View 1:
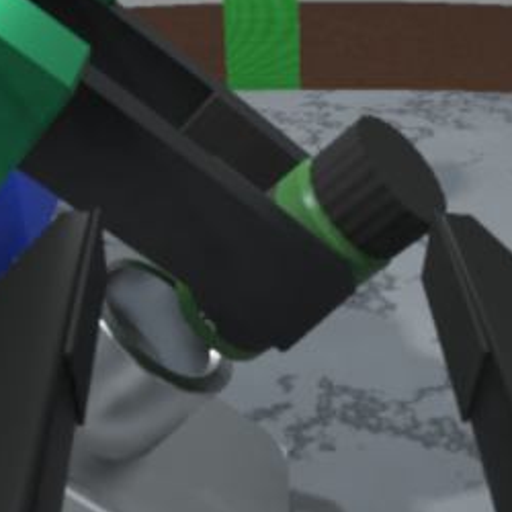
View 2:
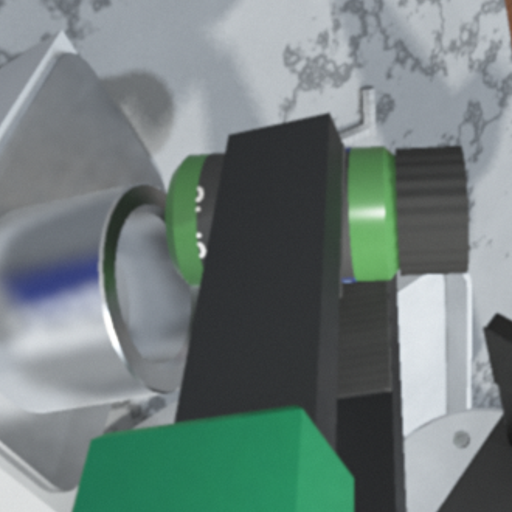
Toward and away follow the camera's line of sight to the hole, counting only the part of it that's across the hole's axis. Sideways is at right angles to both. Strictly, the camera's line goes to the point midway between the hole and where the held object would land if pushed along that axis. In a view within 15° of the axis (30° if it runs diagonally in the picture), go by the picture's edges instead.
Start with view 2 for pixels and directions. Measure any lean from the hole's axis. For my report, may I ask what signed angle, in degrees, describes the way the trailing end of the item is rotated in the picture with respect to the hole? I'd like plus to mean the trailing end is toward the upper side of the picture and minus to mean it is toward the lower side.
-8.6°

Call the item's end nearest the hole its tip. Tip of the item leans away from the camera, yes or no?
No

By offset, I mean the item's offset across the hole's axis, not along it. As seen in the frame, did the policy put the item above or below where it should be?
Above

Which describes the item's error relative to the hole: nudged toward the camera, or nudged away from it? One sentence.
It's nudged away from the camera.

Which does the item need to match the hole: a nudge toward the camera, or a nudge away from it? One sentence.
It needs a nudge toward the camera.
